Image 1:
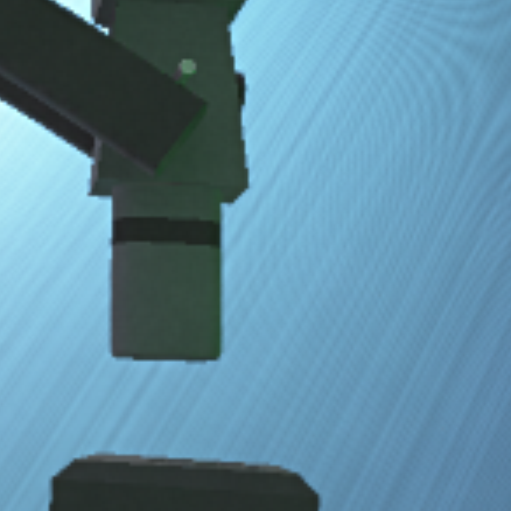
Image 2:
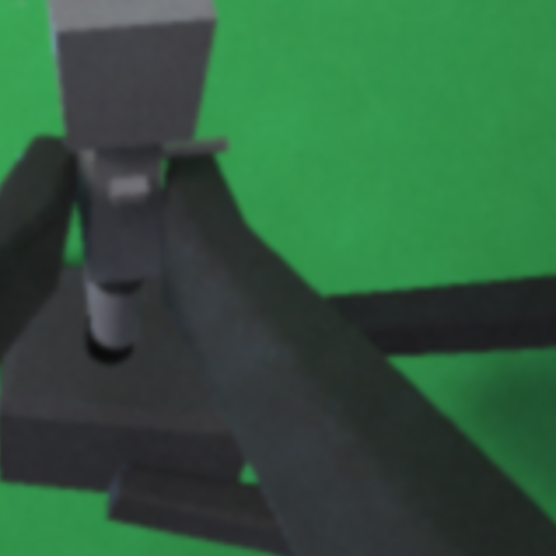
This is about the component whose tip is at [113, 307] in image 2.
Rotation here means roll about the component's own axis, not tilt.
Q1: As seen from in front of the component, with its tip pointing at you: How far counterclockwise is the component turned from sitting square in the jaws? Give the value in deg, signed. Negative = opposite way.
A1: -11.6

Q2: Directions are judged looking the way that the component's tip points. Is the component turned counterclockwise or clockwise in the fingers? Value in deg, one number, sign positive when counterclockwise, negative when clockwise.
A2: 11.6

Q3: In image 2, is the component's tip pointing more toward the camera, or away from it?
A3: Away
